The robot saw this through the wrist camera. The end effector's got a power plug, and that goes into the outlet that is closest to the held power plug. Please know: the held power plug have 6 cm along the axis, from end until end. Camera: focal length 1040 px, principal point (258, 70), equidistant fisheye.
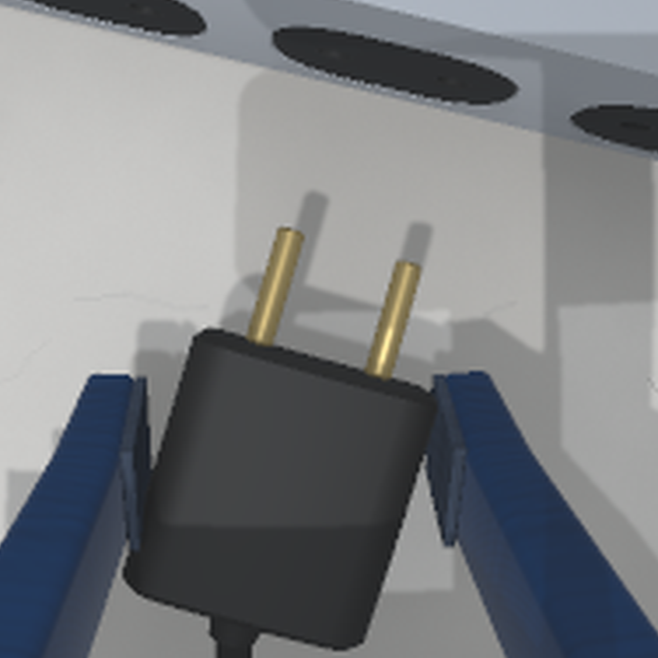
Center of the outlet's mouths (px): (393, 69)
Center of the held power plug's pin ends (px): (351, 246)
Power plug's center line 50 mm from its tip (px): (259, 550)
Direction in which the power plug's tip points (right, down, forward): [0.28, -0.94, 0.19]
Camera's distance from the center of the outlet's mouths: 16.3 cm
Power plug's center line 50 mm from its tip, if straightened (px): (273, 554)
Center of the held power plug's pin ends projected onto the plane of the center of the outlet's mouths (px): (391, 73)
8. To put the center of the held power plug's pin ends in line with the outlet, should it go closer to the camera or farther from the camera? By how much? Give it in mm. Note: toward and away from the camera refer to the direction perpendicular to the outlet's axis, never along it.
Can't tell exactly from this view: probably between 9.0 mm closer and 2.0 mm farther. I'd look again from closer, or from another side.
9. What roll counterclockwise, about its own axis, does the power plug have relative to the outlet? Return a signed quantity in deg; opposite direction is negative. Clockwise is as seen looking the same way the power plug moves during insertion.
-1
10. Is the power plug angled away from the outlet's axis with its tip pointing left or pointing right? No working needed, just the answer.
Right
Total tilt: 3 degrees
